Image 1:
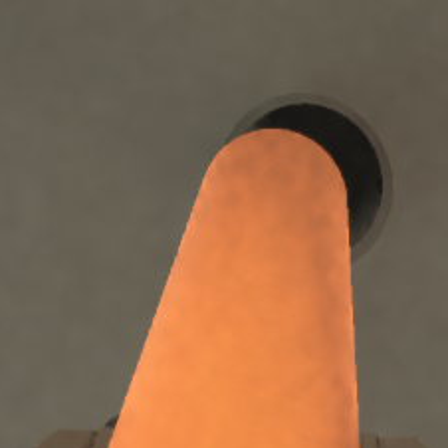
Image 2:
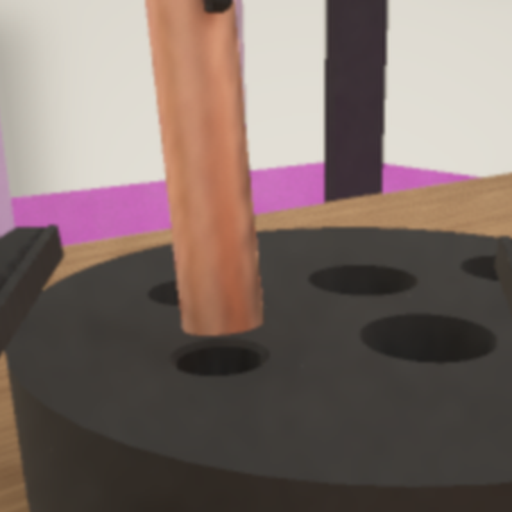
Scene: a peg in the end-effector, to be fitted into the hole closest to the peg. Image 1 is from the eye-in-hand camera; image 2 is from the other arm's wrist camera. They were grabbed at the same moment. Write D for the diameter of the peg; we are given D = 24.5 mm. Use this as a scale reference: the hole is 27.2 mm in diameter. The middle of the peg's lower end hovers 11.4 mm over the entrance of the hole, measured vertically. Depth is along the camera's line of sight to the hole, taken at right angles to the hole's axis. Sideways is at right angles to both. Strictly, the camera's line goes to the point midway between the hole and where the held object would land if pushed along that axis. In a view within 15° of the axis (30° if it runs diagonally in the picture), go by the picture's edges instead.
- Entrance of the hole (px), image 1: (303, 188)
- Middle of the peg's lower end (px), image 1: (273, 205)
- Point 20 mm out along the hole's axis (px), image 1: (284, 221)
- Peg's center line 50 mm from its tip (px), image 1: (257, 316)
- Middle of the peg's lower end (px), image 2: (223, 324)
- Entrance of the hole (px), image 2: (219, 356)
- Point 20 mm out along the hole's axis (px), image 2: (217, 295)
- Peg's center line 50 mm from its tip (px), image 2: (206, 156)
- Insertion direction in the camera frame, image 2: [-0.01, 0.94, 0.33]
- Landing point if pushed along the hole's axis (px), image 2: (225, 359)
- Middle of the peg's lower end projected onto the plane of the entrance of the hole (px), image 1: (285, 187)

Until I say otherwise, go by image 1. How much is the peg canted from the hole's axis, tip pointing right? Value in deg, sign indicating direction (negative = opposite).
-7

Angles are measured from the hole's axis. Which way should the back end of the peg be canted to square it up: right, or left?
It should be canted left.

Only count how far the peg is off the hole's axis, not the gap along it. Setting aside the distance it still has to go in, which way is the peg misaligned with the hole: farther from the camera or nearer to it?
Farther

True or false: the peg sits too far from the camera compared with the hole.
True
